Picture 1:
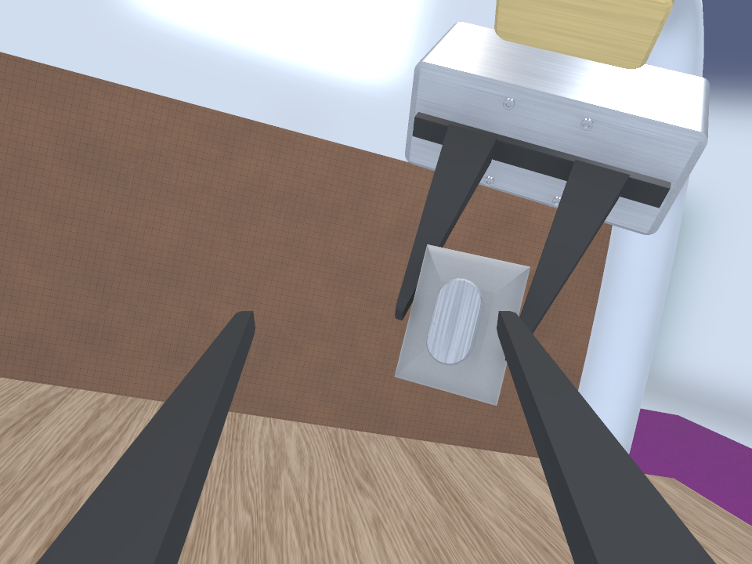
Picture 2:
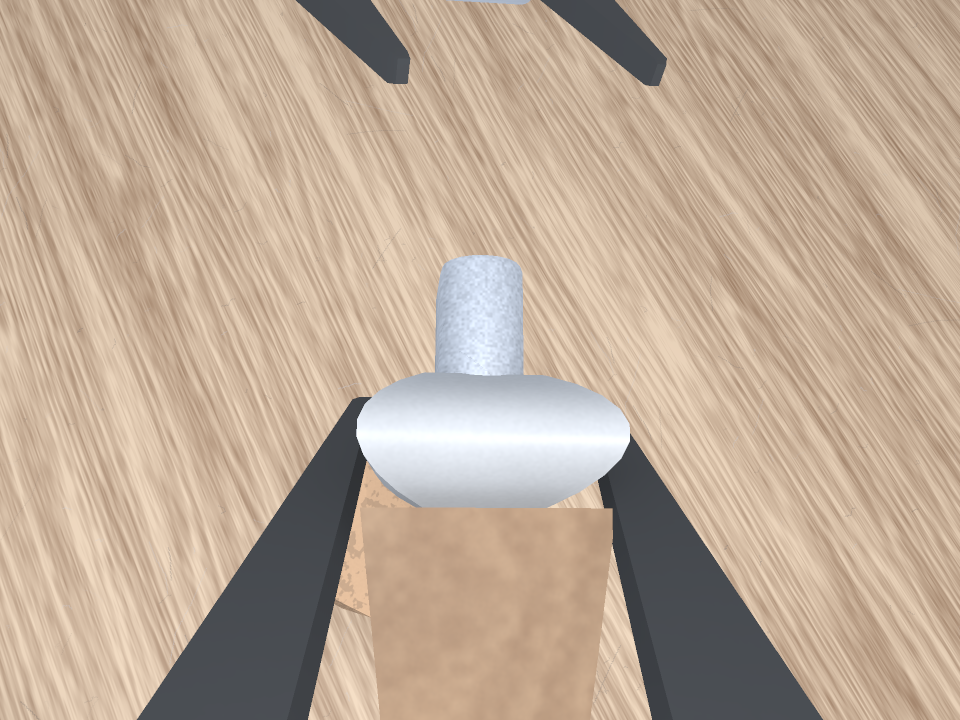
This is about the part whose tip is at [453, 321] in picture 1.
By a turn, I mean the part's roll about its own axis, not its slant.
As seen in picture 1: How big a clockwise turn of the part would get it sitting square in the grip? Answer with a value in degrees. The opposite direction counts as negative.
+6
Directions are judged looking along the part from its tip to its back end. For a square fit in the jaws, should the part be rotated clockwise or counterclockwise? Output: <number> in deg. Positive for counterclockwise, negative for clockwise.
-6
